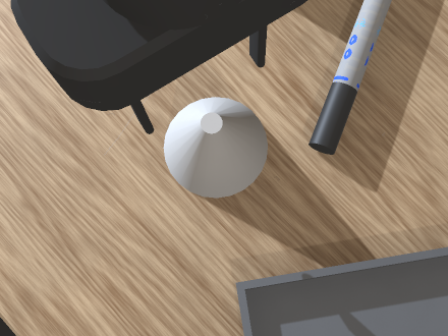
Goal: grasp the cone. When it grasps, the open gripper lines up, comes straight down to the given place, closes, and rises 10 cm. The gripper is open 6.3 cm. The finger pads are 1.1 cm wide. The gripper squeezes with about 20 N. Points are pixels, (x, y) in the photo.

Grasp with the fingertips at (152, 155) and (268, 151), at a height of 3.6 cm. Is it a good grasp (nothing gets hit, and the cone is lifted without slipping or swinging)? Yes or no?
No
